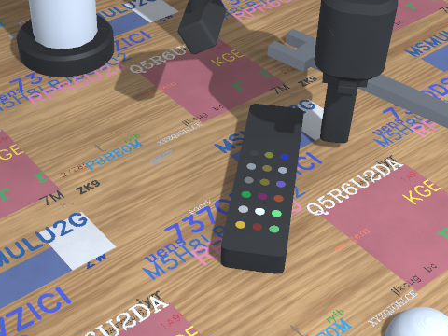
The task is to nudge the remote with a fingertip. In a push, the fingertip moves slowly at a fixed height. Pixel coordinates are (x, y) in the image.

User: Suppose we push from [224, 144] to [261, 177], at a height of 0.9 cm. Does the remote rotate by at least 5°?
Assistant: Yes.
